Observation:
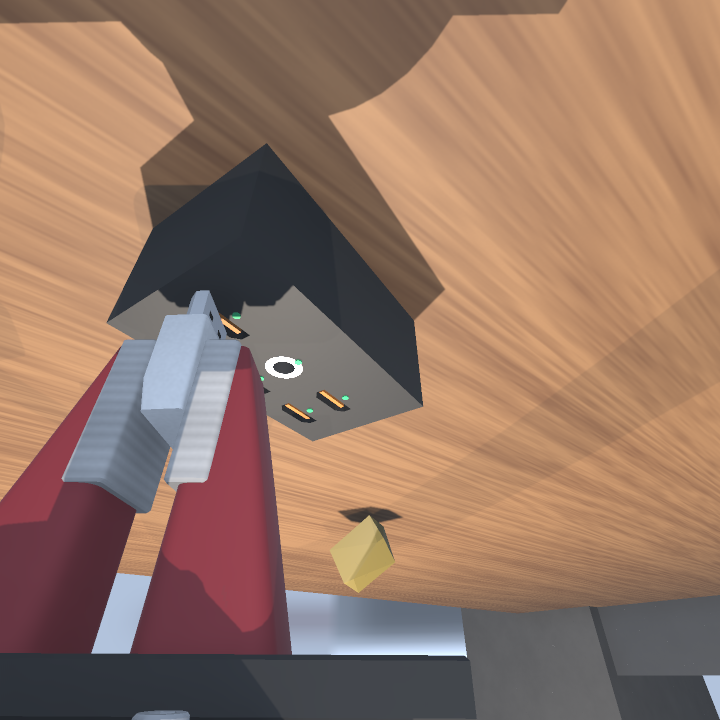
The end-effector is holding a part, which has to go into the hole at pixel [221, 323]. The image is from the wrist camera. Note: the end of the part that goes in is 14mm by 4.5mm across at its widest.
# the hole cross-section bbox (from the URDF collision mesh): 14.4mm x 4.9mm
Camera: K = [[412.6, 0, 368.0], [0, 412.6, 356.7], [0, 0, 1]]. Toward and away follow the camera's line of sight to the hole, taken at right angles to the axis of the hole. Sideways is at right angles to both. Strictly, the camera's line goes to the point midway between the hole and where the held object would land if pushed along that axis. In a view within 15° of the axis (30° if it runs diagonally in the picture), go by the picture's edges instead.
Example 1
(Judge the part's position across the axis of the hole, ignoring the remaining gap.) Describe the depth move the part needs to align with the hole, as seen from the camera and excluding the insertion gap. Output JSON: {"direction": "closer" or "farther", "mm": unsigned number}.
{"direction": "farther", "mm": 5}
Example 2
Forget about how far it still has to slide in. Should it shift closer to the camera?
No
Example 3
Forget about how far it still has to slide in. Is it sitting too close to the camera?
Yes
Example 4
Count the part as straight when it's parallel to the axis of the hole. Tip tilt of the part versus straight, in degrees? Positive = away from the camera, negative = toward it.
+2°
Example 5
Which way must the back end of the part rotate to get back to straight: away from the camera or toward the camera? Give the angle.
Away from the camera, 2°
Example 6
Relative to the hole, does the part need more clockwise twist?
No.
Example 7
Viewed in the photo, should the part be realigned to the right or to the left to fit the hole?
Right
